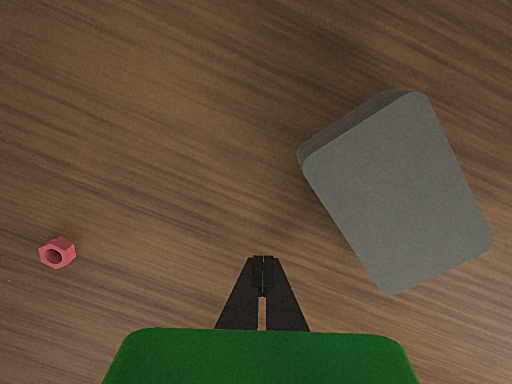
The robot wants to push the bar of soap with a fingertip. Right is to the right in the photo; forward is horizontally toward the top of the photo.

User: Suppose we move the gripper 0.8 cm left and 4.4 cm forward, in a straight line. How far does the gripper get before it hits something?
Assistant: All the way

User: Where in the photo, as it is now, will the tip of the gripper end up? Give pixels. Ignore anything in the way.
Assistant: [249, 189]

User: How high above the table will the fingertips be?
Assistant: 0.8 cm
